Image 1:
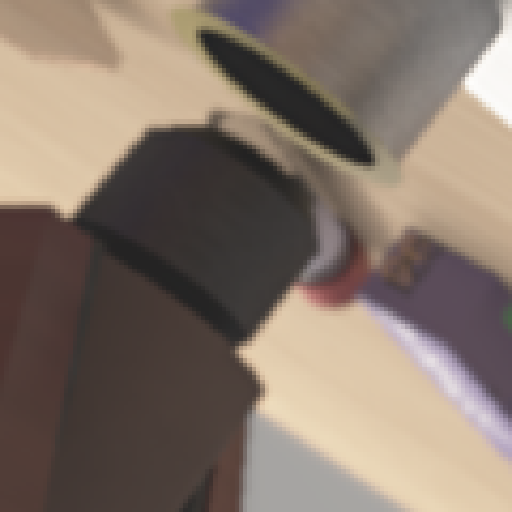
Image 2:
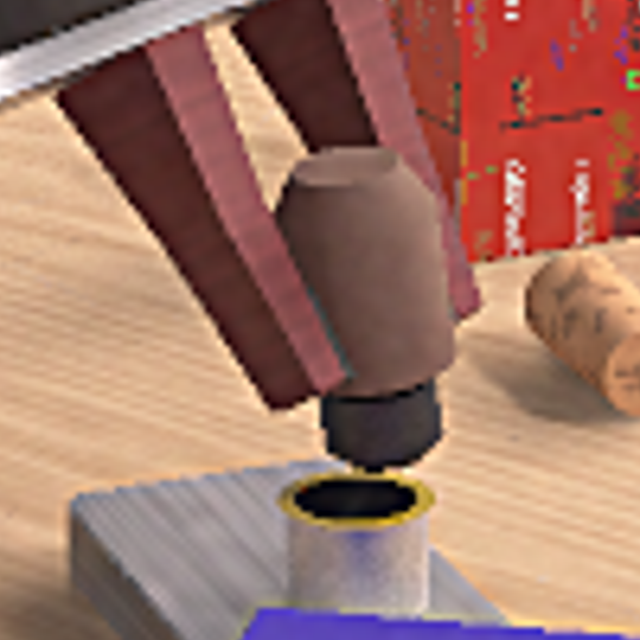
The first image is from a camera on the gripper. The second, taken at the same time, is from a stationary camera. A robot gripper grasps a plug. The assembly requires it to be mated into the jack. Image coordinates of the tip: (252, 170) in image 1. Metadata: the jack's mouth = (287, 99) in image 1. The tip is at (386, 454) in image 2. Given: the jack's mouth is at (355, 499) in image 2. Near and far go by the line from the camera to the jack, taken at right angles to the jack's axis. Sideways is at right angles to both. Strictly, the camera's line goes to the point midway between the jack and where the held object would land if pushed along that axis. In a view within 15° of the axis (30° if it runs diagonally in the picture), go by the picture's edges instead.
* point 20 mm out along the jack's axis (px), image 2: (352, 363)
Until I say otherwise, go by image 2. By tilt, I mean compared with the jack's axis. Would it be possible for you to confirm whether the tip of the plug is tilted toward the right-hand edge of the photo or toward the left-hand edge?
It is tilted toward the right-hand edge.
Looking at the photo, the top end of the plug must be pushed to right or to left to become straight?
right
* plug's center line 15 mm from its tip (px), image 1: (128, 321)
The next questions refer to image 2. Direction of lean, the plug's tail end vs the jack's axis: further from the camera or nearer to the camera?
nearer
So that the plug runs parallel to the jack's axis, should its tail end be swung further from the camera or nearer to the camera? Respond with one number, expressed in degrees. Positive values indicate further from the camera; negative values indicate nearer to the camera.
2
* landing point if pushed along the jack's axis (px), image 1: (292, 121)
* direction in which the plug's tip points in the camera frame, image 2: [0.16, 0.94, 0.30]
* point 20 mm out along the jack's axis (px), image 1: (112, 307)
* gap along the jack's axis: 5.1 mm
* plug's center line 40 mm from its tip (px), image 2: (348, 186)
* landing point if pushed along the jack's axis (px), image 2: (386, 488)
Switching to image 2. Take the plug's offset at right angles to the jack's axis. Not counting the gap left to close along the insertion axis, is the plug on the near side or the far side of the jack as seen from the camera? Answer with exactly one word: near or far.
far
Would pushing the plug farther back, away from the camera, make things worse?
Yes
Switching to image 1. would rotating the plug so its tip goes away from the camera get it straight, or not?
no
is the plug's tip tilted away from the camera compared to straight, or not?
yes
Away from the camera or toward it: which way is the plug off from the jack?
away
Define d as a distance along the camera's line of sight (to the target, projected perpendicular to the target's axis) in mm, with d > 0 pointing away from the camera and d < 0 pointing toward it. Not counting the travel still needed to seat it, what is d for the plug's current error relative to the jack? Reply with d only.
5.5
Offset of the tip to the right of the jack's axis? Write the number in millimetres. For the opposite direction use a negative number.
1.4
